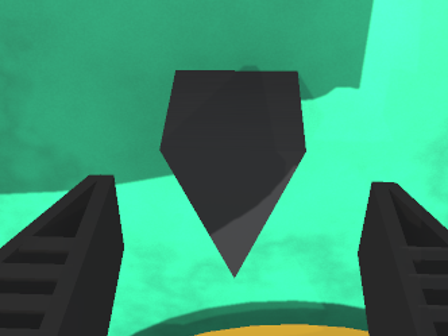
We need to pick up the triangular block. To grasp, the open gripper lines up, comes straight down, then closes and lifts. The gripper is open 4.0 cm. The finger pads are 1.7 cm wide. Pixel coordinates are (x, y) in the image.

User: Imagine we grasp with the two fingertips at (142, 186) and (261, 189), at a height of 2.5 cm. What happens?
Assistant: A finger hits the triangular block on the way in.
